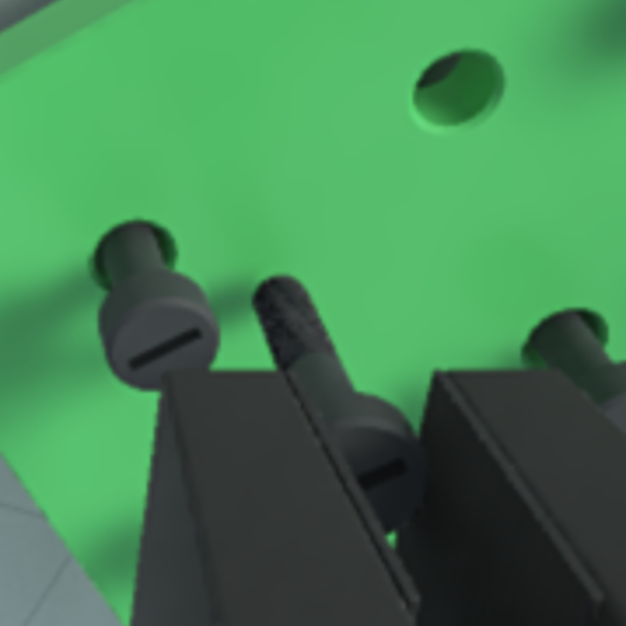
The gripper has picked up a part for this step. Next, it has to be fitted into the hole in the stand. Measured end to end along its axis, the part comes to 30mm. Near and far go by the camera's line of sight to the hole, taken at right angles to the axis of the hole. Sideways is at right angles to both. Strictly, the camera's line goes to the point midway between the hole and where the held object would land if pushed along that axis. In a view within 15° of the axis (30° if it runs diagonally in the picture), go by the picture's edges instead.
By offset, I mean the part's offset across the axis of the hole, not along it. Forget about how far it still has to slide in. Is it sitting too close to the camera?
No
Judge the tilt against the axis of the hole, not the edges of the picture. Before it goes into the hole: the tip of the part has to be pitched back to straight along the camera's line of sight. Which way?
Toward the lens
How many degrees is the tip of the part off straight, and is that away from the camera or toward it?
15°, away from the camera
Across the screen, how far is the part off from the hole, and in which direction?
17 mm to the left
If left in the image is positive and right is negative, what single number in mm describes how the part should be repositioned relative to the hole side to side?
-17 mm
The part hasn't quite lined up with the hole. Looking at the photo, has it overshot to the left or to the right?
It has overshot to the left.
